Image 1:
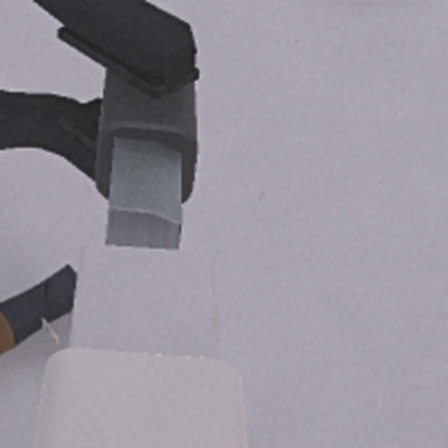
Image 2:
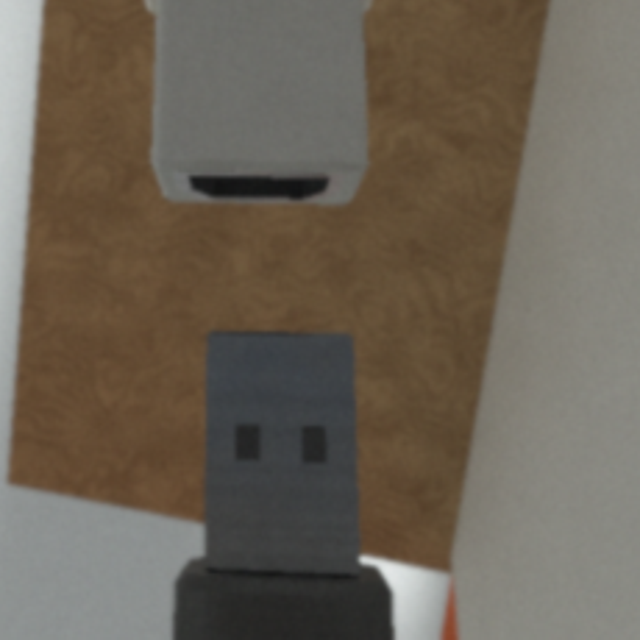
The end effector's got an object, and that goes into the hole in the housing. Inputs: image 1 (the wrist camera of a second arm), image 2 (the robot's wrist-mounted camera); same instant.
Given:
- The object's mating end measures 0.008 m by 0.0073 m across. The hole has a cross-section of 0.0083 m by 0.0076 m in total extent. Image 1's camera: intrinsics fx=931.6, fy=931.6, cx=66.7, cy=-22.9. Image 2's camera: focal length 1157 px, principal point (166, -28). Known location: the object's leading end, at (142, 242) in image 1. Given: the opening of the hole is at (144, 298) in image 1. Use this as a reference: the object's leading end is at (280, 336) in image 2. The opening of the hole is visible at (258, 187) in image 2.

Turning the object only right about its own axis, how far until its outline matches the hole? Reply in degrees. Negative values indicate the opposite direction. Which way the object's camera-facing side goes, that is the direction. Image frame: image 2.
+2

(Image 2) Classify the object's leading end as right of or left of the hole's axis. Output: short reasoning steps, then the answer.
Tip at (280, 336), hole at (258, 187)
Gap along the axis ≈ 8.7 mm
Pushed straight in, it lands at (279, 186)
Its miss has a component of 21.2 px right
Scale that way ≈ 16.55 px/mm
Offset = 21.2 / 16.55 = 1.3 mm
So: right
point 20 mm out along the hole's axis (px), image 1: (149, 162)
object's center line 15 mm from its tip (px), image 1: (146, 152)
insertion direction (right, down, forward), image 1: [-0.10, 0.43, -0.90]
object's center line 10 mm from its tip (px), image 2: (282, 527)
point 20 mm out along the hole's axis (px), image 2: (258, 553)
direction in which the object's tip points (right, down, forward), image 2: [0.03, -0.93, 0.36]
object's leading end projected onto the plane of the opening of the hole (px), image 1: (139, 308)

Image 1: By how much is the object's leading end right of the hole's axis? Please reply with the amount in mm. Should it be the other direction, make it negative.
-0.4
